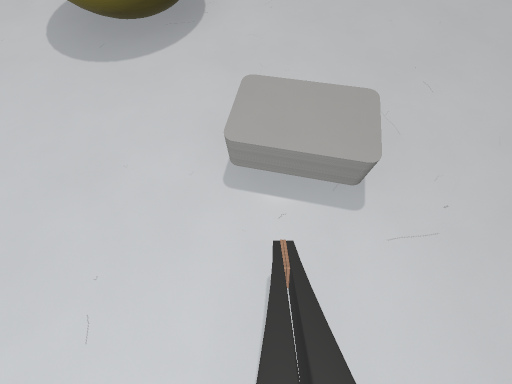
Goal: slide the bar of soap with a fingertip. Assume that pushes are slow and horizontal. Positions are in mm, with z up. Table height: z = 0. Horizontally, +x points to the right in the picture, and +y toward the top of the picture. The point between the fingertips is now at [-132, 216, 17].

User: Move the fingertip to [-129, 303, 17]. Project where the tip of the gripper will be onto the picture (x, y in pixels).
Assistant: [280, 113]

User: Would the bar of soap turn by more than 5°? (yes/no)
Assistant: yes
